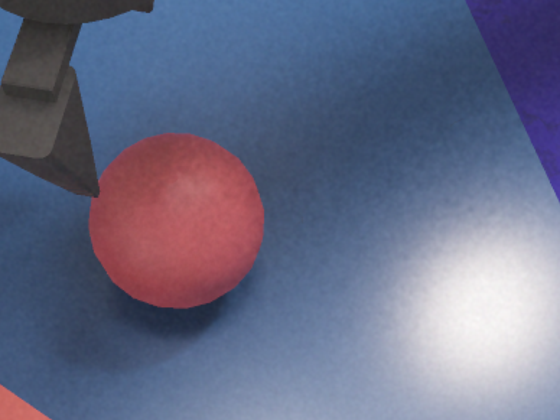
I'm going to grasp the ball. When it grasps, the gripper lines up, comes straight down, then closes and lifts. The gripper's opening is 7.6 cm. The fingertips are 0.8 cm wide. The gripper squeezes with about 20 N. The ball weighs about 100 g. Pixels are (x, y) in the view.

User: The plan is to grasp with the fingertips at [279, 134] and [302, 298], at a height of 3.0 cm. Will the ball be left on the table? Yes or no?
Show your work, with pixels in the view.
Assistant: Way in: clear.
Between the pads: nothing. They close 0.7 cm to the side of it.
Answer: Yes
